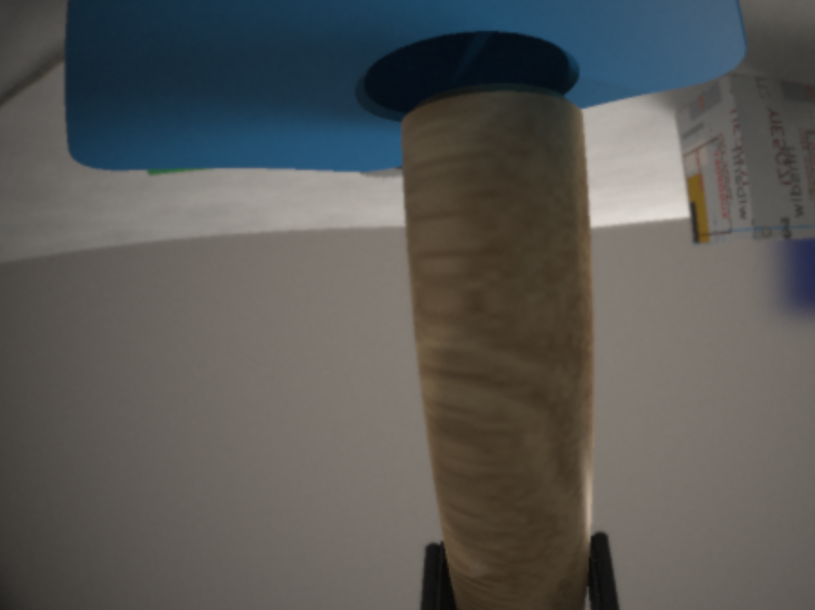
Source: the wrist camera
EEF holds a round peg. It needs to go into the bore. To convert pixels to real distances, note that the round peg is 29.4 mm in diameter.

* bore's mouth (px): [467, 88]
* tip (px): [491, 111]
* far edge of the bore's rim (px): [473, 120]
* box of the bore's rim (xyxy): [363, 36, 570, 122]
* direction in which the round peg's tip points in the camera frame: [-0.06, -0.98, -0.16]
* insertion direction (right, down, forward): [-0.11, -0.99, -0.12]
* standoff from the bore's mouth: 1 mm
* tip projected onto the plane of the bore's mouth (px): [490, 105]
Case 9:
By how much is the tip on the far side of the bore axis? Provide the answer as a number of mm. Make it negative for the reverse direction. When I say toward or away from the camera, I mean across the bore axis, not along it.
8
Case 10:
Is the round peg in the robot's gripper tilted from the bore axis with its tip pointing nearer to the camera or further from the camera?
nearer
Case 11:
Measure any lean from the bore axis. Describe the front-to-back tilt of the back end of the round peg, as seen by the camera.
Leaning away from the camera
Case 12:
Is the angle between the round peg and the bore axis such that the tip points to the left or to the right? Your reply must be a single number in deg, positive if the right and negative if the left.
3
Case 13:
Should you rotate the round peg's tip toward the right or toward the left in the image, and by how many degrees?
Toward the left, 3°
